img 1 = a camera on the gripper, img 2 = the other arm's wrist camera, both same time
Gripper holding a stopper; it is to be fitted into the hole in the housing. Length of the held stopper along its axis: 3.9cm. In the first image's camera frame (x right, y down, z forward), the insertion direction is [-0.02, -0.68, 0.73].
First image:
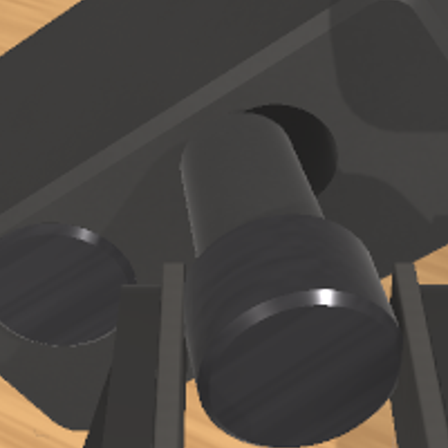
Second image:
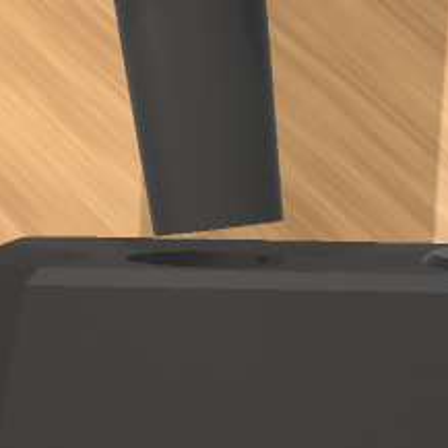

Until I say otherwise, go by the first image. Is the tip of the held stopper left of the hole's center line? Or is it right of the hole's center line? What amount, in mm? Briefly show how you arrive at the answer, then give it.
Tip at [236, 162], hole at [274, 159]
Gap along the axis ≈ 3.6 mm
Pushed straight in, it lands at [236, 145]
Its miss has a component of 37.2 px left
Scale that way ≈ 8.17 px/mm
Offset = 37.2 / 8.17 = 4.6 mm
Answer: 4.6 mm left
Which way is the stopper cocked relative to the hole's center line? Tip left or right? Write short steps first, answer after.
Tip at [236, 162]
30 mm back along its center line: [286, 322]
If it were straight, that would be at [240, 327]
The difference has a component of 47.0 px right
At about 9.67 px/mm, that's 47.0 / 9.67 = 4.9 mm
Its rear end leans asin(4.9 / 30) = 9° that way, so its tip points left
Answer: Left
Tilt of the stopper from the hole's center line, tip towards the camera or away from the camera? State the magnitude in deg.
0 degrees
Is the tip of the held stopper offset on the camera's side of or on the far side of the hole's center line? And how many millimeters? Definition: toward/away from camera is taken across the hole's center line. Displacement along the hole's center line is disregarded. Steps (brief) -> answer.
The first image: tip at [236, 162], hole at [274, 159]
The second image: tip at [218, 228], hole at [197, 258]
Let g be the gap along the axis, d the offset away from the first image's camera, and s the offset to the right in the first image
s ≈ -4.6 mm
In the first image it looks 0.0 mm out along the axis: 0.56 g + 0.83 d + 0.02 s = 0.0
In the second image it looks 3.1 mm out along the axis: 0.99 g + 0.08 d + 0.06 s = 3.1
Solving: g = 3.6 mm, d = -2.3 mm
Answer: 2.3 mm to the camera's side
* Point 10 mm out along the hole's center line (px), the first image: [277, 207]
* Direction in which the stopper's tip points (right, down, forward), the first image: [-0.18, -0.67, 0.72]
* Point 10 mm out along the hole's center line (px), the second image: [197, 163]
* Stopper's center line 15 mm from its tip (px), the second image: [200, 79]
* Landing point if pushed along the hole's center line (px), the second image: [218, 263]
